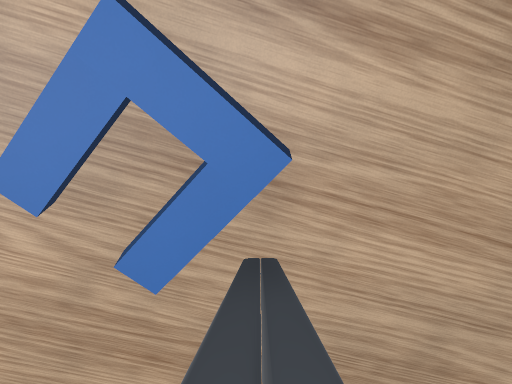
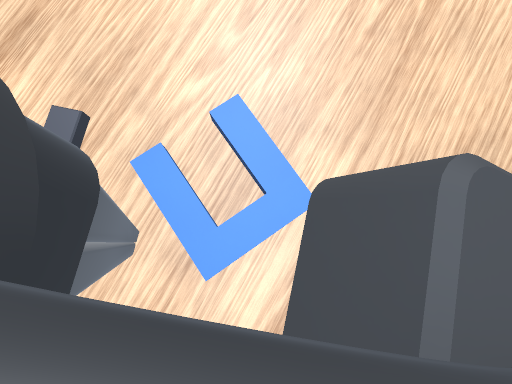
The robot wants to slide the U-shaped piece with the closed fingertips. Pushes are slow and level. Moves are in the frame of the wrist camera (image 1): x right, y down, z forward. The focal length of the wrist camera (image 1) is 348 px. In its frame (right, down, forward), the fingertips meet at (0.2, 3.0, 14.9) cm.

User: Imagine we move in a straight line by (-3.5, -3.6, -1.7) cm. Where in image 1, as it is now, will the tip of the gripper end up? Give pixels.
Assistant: (168, 175)

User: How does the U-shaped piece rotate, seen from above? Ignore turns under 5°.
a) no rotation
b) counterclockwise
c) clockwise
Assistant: a
